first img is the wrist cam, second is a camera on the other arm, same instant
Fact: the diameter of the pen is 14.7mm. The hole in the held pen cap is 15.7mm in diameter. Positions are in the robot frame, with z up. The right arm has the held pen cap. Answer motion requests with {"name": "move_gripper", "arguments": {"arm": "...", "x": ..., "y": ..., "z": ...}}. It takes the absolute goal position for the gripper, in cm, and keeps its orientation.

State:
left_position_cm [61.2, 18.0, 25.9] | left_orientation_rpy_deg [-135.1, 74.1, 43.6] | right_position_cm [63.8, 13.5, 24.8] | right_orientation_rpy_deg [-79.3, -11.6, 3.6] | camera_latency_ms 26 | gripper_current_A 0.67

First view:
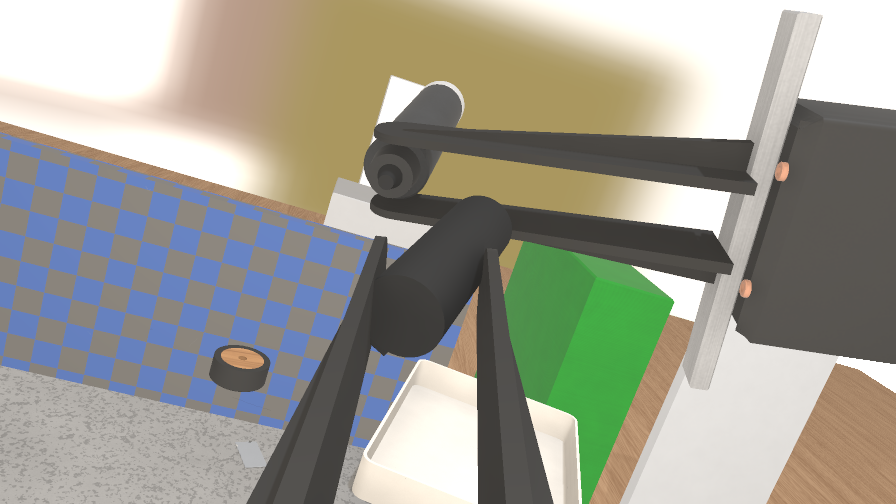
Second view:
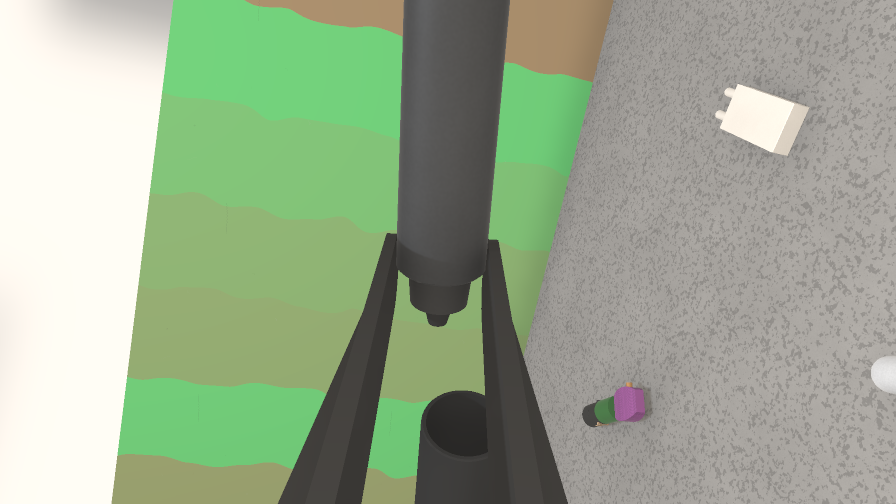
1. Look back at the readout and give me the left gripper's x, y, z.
[61.2, 18.0, 25.9]
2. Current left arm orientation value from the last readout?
[-135.1, 74.1, 43.6]
